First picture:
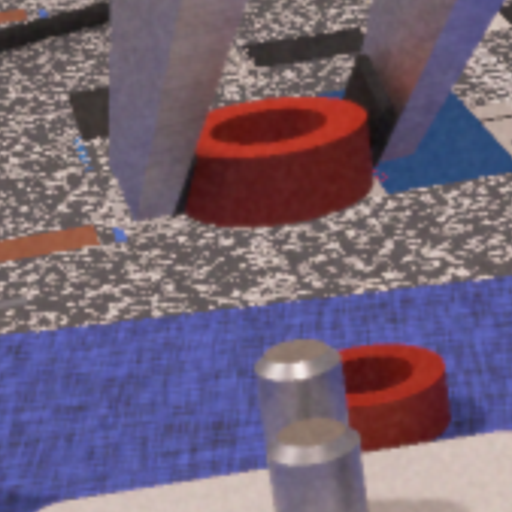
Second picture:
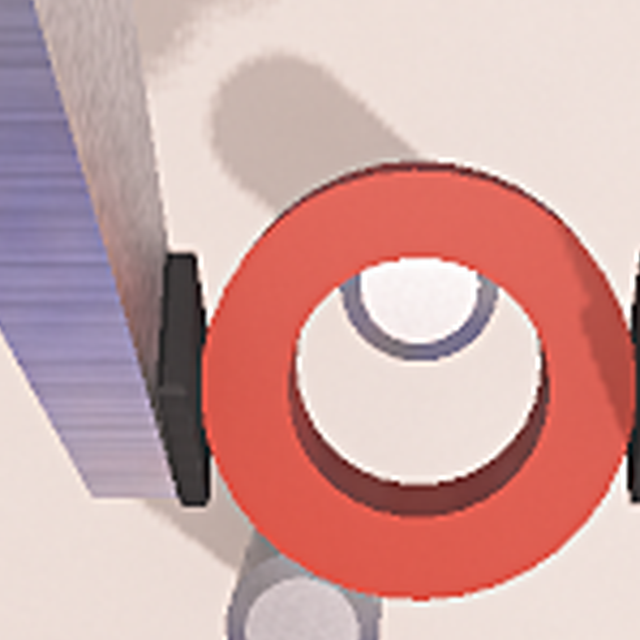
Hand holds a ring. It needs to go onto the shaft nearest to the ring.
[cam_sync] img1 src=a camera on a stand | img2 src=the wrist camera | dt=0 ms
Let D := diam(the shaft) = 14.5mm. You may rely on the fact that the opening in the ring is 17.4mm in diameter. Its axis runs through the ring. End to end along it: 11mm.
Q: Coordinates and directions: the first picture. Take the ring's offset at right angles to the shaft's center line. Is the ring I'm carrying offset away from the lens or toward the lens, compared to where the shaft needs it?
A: It's offset away from the lens.
